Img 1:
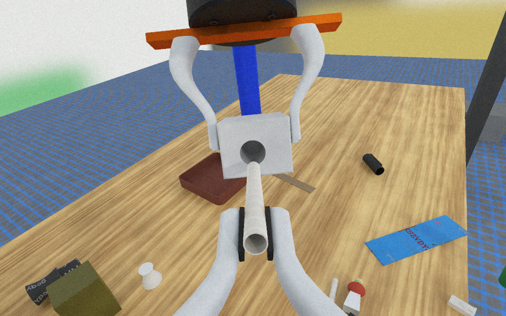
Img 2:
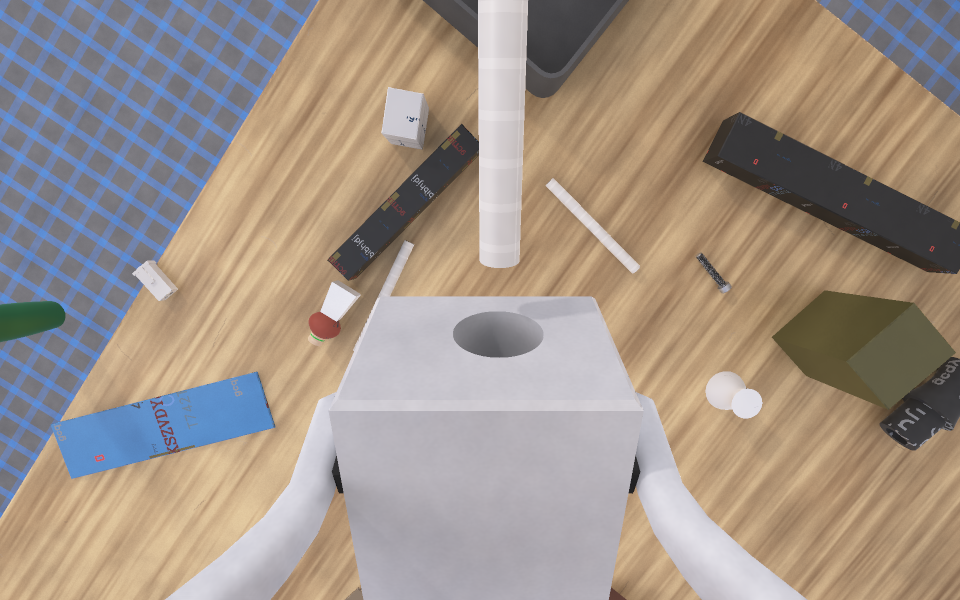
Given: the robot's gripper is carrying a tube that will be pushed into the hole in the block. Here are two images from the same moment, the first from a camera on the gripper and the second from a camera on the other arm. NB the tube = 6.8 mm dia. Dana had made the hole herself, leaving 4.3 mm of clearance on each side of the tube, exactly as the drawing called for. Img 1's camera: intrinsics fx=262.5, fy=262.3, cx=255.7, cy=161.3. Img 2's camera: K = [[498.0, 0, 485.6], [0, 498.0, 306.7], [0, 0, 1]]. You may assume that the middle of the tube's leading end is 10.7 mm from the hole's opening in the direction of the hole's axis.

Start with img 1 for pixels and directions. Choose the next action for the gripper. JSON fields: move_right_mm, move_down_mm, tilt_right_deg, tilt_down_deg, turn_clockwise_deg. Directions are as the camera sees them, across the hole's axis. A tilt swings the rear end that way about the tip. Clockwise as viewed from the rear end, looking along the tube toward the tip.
{"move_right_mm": -0.4, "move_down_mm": -6.0, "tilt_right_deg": 0, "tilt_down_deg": 0, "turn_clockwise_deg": 0}
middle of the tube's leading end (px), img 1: (253, 167)
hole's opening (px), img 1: (252, 152)
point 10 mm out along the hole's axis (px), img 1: (252, 156)
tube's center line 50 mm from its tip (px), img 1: (254, 201)
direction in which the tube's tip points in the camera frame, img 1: [-0.02, -0.24, 0.97]
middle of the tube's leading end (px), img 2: (499, 260)
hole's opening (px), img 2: (498, 332)
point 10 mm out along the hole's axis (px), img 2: (498, 278)
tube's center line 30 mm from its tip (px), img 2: (502, 63)
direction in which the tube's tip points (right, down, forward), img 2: [0.00, 0.89, 0.46]
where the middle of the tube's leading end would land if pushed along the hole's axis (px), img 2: (498, 315)
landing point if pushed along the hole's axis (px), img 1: (253, 162)

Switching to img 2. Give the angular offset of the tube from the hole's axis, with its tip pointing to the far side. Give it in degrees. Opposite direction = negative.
0
